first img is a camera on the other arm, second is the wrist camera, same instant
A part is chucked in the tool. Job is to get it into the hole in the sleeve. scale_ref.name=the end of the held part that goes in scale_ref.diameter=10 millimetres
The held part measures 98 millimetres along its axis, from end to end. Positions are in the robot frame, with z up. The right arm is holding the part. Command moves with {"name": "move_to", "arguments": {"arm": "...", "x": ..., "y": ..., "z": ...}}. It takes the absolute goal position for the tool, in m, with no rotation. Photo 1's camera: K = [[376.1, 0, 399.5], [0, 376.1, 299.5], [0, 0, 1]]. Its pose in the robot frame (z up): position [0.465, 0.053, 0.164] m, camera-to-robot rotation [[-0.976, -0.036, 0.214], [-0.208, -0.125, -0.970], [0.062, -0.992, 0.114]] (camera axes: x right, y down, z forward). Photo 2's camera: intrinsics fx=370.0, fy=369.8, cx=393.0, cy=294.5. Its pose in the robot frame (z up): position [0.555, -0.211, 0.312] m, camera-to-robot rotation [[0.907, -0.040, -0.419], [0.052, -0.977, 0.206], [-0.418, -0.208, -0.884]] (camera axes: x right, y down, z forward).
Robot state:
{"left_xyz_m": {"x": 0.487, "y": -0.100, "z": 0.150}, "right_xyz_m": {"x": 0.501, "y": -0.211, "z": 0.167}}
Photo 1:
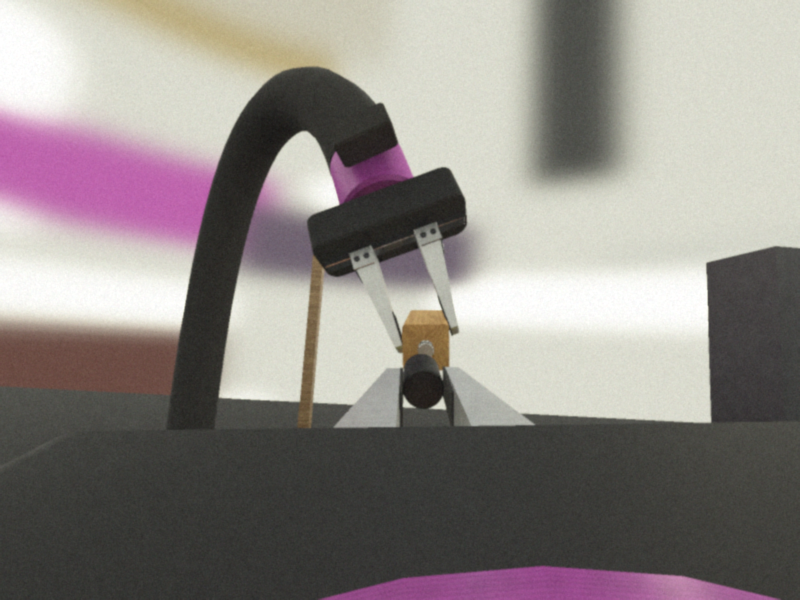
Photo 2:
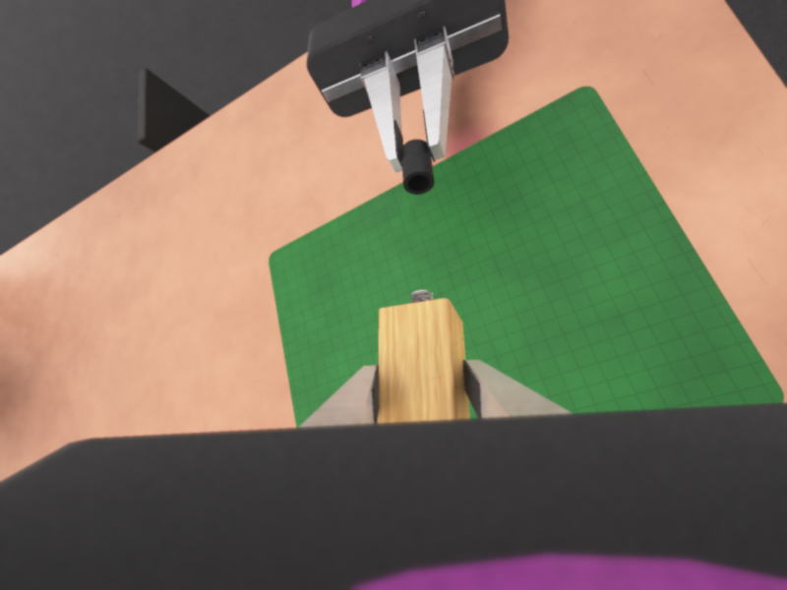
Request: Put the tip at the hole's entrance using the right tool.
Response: {"name": "move_to", "arguments": {"arm": "right", "x": 0.494, "y": -0.151, "z": 0.159}}
